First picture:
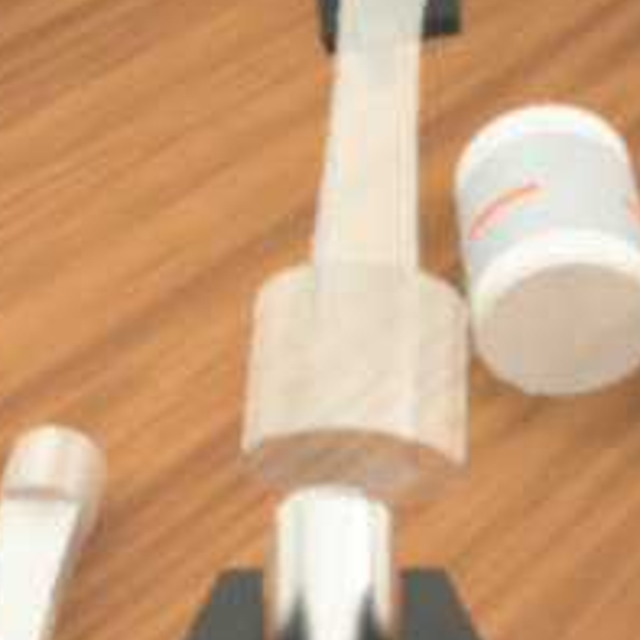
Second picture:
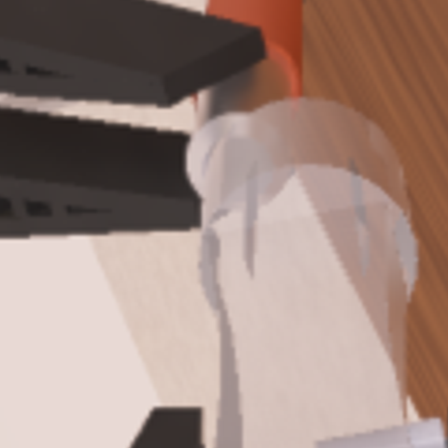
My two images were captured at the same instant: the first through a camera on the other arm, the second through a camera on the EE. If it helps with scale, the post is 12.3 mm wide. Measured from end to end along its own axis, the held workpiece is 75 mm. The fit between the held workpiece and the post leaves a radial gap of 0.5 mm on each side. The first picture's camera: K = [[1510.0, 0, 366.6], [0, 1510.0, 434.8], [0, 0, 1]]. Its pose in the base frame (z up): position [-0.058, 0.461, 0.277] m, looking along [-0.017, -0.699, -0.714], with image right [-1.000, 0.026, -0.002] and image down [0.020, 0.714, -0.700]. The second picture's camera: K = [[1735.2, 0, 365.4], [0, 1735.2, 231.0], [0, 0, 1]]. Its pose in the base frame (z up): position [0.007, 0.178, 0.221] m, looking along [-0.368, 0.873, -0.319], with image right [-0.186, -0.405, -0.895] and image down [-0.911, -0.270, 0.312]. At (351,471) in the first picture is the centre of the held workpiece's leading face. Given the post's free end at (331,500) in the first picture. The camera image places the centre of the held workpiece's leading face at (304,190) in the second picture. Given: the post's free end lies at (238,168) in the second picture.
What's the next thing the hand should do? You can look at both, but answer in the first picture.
Swing the held workpiece's rear end 4° to the left, pivoting on its leading end. Shift the held workpiece 0.002 m to the left and 0.007 m nearer to the camera. Then guide it straight on.
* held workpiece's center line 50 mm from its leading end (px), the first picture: (377,68)
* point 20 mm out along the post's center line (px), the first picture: (331,315)
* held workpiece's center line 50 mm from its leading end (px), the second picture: (317,429)
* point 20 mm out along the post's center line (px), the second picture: (231,234)
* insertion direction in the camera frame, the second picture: [-0.03, -0.38, 0.92]
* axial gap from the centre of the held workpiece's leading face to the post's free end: 0.006 m
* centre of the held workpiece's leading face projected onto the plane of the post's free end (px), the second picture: (304,172)
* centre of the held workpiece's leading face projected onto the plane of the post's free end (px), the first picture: (352,524)
